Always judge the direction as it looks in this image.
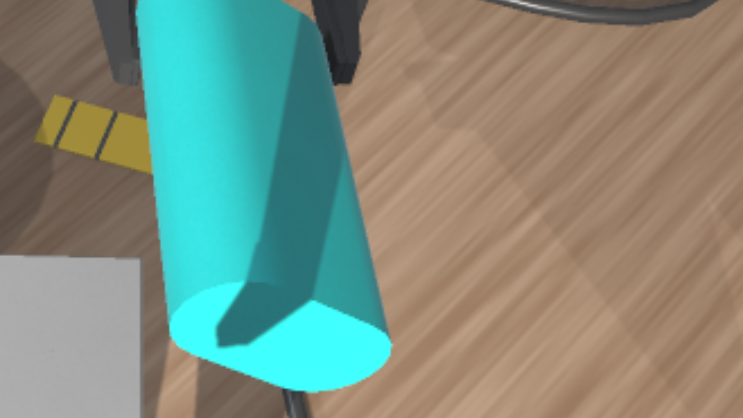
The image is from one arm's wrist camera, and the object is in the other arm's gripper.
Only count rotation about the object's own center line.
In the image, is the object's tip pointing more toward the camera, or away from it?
Toward

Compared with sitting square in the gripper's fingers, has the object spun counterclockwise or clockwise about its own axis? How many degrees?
Clockwise, 32 deg

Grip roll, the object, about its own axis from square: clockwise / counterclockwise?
Clockwise
